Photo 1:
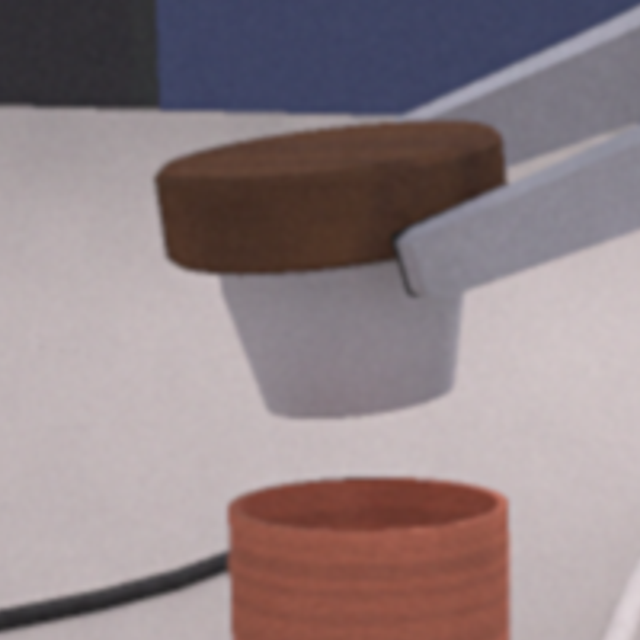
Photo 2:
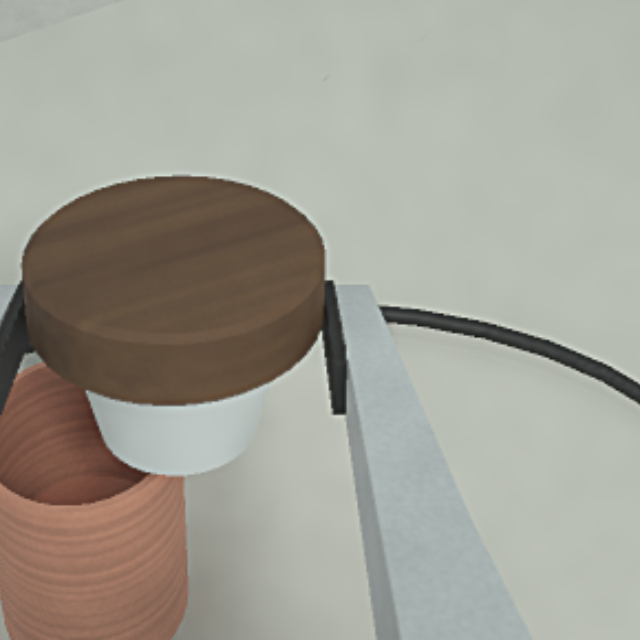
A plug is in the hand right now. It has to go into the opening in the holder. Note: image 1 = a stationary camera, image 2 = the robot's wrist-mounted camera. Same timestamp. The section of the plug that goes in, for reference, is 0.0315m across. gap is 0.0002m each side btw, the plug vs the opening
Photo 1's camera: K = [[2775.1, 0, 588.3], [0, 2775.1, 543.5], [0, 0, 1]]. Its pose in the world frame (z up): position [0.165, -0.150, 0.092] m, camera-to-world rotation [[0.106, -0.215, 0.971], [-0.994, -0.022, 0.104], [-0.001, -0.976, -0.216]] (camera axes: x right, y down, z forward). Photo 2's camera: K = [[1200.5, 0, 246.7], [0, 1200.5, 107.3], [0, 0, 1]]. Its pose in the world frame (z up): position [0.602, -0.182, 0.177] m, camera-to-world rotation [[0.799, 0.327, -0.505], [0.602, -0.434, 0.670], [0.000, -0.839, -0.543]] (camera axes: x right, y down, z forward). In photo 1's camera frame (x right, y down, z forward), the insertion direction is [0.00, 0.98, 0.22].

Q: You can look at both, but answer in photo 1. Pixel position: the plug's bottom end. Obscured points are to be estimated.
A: (360, 395)

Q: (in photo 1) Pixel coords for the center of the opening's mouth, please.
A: (368, 503)

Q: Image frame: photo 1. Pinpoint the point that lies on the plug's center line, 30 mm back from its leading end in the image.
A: (330, 165)

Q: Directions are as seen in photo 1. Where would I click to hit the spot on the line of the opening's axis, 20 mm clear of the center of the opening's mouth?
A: (366, 342)

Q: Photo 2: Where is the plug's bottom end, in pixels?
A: (179, 420)

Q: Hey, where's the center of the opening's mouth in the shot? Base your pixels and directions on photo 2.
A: (78, 427)

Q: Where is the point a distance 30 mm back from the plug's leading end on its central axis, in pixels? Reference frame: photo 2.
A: (174, 258)

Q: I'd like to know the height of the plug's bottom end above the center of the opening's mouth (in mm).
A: 10 mm

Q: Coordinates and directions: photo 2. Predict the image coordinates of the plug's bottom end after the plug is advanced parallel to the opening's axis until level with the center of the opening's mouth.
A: (181, 464)

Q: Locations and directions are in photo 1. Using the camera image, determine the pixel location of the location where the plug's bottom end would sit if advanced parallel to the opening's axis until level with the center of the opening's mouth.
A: (362, 473)

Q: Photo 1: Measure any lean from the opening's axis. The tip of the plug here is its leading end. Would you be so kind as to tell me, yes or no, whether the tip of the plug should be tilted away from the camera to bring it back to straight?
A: No

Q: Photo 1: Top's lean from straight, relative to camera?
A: 3° toward the camera.

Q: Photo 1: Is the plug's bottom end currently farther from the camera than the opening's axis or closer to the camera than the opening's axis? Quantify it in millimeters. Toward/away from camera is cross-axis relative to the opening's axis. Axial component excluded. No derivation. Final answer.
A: Farther, 19 mm

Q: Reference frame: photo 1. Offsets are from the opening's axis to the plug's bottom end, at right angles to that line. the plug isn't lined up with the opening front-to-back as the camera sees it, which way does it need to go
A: forward, toward the camera

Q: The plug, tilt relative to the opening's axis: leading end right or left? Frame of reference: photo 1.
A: Right

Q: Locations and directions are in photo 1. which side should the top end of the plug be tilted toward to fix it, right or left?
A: right

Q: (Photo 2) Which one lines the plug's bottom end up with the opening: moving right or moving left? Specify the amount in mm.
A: Left, 16 mm

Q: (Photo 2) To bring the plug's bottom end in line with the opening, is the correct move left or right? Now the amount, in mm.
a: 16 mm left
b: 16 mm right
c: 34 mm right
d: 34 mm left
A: a
